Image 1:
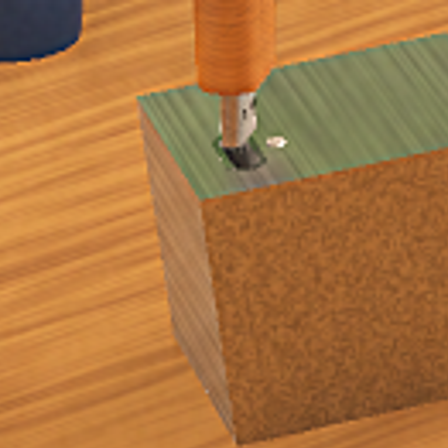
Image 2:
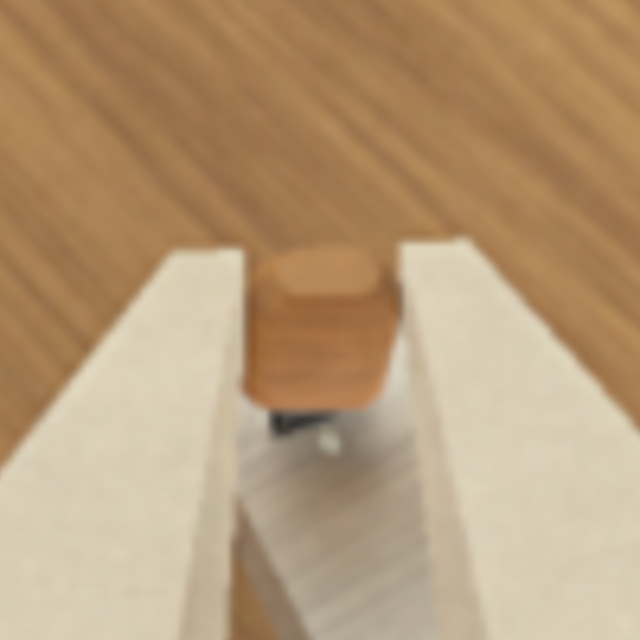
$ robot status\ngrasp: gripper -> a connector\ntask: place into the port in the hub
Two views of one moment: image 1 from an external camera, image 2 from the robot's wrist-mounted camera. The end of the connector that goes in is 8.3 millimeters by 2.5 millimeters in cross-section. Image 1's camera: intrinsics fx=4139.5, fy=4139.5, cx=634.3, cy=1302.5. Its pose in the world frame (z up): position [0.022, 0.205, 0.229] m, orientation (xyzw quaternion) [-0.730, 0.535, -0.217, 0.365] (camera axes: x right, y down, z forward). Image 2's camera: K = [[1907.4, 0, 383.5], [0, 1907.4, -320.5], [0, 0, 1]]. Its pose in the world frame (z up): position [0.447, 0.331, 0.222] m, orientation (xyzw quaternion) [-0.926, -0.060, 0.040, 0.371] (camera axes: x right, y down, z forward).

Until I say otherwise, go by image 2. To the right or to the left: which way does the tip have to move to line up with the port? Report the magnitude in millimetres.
0 mm
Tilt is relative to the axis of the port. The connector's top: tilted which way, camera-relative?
Toward the camera.
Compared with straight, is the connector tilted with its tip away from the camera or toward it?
It's tilted with its tip away from the camera.
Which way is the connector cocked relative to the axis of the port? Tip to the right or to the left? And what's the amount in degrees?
Left, 6°
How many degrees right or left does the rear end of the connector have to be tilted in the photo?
6° left.
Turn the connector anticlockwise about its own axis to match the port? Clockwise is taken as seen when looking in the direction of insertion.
Yes
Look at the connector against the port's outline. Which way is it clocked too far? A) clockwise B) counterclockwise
A
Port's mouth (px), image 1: x=239, y=152
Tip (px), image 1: x=239, y=137
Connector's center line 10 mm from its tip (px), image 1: x=235, y=49
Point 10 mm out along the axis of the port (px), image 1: x=227, y=67
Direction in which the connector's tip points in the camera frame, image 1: [-0.02, 0.83, 0.56]
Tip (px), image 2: x=308, y=400
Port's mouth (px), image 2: x=307, y=405
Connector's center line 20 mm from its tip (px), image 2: x=320, y=325
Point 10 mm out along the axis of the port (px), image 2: x=301, y=363
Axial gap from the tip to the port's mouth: 2 mm
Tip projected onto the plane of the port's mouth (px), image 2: x=309, y=407
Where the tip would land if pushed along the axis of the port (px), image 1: x=241, y=151
